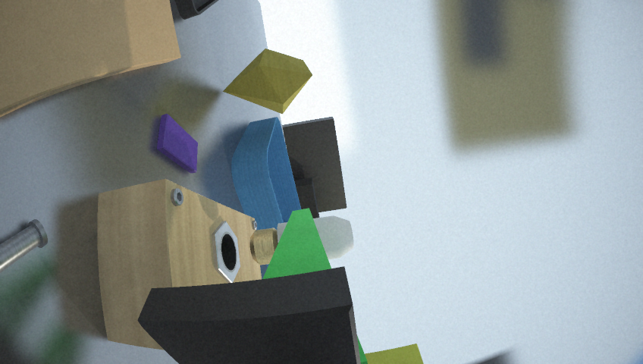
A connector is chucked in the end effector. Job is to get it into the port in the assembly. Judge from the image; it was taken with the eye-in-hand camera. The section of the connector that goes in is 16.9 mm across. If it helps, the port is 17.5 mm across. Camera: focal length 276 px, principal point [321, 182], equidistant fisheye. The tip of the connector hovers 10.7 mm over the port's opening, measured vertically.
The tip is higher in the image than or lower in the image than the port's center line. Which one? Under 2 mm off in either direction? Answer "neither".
neither
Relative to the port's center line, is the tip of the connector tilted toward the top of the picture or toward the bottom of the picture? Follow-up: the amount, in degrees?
0°
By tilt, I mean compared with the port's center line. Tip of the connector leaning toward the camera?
Yes
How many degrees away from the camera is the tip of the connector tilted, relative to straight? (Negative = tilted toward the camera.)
-4°
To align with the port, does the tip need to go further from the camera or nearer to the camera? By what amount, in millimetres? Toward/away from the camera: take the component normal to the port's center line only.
Nearer, 5.0 mm
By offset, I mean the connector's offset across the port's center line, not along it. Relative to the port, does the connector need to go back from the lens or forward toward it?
Forward toward the lens, 5.0 mm.
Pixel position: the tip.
[253, 248]
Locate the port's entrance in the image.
[229, 252]
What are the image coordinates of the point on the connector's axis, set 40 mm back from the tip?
[336, 236]
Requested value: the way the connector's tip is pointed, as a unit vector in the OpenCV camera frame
[-0.99, 0.15, -0.03]
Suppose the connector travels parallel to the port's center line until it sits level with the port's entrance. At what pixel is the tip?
[232, 250]
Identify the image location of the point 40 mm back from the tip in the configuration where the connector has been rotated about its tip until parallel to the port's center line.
[336, 237]
